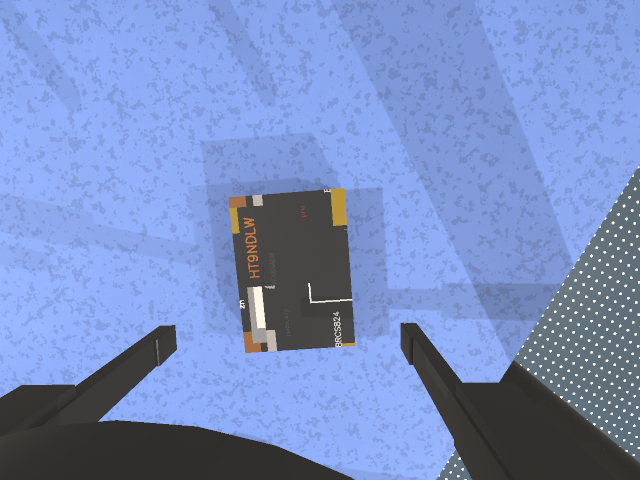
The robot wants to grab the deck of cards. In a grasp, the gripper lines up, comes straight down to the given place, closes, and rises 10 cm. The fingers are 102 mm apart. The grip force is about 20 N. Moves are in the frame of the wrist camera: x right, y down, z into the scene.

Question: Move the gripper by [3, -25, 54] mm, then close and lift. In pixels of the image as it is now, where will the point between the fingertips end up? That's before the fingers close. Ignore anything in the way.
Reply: [302, 269]

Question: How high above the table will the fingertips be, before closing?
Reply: 9 mm

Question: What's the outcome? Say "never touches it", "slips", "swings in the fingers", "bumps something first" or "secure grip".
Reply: secure grip

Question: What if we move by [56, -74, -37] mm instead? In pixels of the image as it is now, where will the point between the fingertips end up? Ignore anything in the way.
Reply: [443, 150]

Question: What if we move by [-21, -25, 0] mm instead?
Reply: [240, 281]

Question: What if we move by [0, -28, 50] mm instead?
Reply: [296, 264]

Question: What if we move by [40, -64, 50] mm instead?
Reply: [360, 207]

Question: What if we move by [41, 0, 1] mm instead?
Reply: [376, 335]

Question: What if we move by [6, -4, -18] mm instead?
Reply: [299, 340]

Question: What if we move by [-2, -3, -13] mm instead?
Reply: [279, 339]

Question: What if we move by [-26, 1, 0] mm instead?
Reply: [230, 338]
